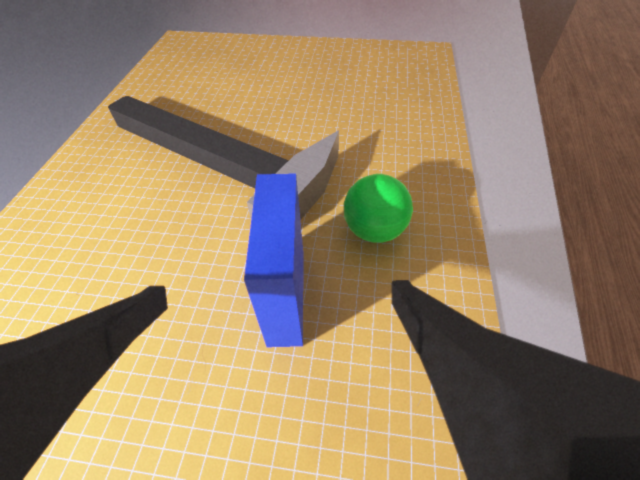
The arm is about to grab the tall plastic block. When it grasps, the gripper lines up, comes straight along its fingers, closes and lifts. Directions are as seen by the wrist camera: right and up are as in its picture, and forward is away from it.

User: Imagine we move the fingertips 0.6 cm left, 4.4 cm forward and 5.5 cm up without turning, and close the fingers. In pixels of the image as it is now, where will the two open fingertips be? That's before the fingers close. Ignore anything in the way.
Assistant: (190, 177) and (362, 173)

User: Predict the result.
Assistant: The fingers miss it, and close on air.

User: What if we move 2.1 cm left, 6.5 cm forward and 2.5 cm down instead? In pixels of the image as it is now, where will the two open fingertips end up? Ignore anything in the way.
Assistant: (178, 323) and (332, 320)

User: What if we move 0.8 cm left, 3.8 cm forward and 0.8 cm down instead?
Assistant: (182, 302) and (360, 298)

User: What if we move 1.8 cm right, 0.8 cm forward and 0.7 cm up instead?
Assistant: (218, 278) and (431, 273)

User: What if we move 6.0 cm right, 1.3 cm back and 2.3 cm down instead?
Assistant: (320, 367) and (567, 361)
